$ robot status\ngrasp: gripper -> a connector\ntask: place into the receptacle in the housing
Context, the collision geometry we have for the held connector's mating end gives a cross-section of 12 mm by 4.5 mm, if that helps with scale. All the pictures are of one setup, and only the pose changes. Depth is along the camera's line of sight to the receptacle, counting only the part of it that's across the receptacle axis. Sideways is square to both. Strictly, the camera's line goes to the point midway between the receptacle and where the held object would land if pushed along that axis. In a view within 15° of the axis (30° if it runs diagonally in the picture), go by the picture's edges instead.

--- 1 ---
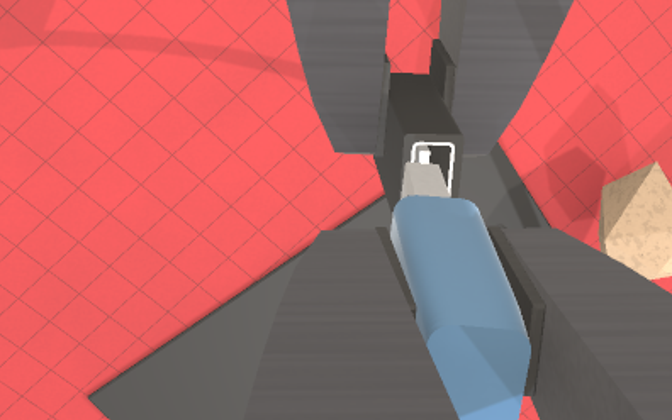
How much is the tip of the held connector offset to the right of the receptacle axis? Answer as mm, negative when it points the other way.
-3

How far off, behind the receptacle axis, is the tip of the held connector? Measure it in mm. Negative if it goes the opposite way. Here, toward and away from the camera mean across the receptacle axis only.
-1

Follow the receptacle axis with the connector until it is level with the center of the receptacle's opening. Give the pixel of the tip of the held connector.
(409, 183)

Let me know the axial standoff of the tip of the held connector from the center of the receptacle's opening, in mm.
5 mm

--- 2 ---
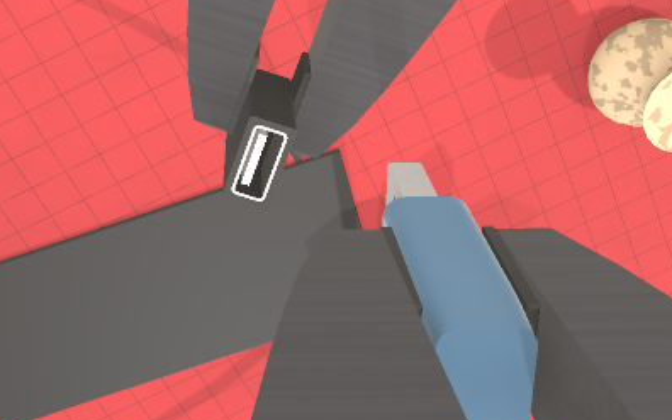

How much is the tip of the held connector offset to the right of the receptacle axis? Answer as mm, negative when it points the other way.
20

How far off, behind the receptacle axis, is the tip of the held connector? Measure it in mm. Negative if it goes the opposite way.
-5

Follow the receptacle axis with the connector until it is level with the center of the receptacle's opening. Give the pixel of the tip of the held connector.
(377, 122)

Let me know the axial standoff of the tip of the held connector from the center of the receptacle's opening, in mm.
28 mm

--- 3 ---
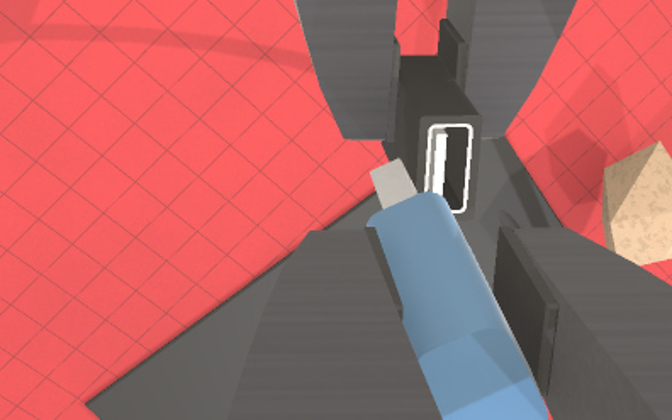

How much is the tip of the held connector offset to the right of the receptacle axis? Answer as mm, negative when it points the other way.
-7

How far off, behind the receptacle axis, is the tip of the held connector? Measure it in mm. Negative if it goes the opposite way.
1

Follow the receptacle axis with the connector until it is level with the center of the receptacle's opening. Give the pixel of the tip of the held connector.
(401, 196)

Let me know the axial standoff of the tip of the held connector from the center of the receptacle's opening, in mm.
1 mm

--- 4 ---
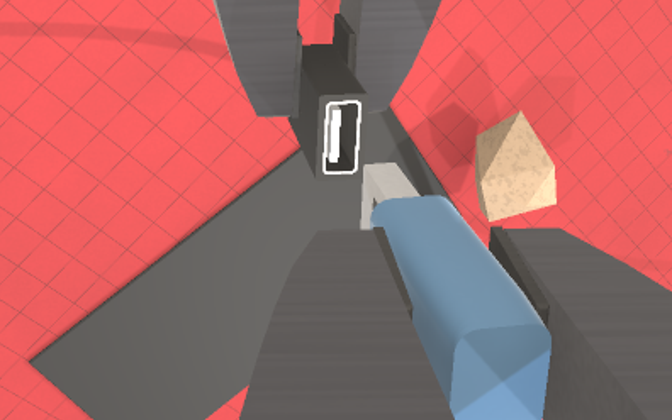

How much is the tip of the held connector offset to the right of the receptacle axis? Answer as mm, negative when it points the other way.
0

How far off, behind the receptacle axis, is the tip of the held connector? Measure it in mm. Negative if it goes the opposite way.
-5

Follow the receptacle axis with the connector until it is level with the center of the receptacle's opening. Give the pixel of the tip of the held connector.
(328, 115)

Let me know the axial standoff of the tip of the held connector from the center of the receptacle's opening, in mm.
29 mm

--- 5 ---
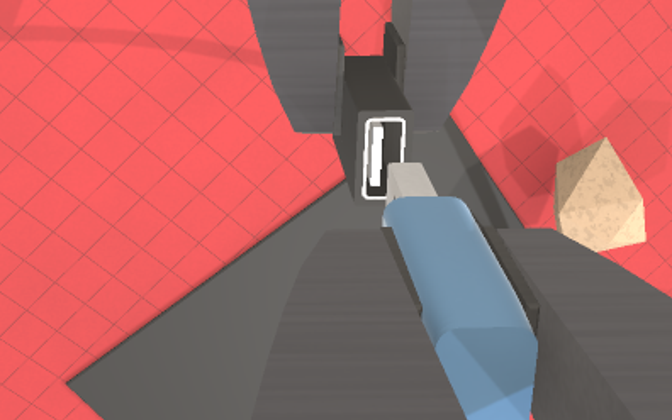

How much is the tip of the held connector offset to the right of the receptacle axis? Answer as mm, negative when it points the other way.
0

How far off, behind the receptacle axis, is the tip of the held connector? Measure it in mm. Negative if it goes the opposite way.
0

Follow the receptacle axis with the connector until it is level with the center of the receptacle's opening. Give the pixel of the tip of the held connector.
(383, 159)

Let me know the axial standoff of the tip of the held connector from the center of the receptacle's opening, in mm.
13 mm

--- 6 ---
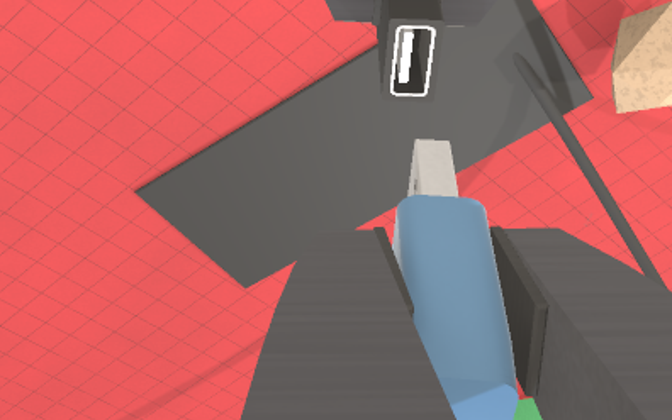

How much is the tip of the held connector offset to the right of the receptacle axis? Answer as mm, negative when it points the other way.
0

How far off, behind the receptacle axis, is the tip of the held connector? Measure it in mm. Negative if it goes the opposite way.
0

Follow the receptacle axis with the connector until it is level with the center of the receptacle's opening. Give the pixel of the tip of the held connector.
(413, 62)

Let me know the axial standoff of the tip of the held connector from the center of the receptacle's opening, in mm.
26 mm

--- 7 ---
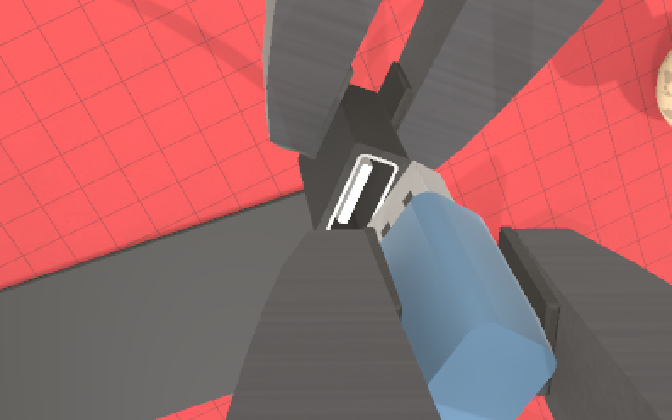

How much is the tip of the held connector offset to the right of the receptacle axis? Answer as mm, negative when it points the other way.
5

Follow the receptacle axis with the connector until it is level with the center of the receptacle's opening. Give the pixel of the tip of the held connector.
(398, 191)

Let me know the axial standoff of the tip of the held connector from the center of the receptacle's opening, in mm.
3 mm

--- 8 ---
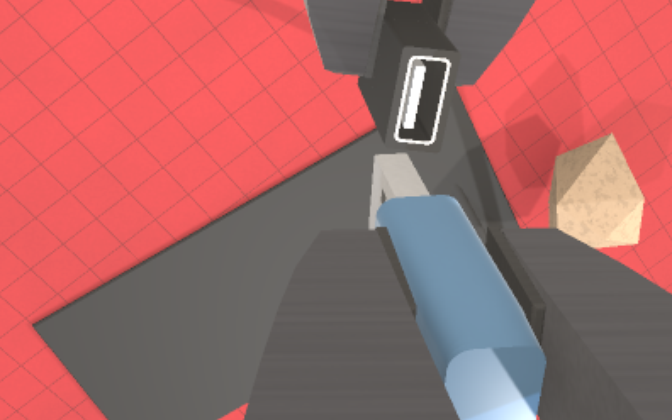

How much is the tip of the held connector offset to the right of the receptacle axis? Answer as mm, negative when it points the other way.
-10

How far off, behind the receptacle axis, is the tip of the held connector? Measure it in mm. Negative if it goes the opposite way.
5

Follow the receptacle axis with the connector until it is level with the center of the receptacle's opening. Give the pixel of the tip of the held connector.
(374, 158)

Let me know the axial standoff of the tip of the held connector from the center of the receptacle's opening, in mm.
10 mm
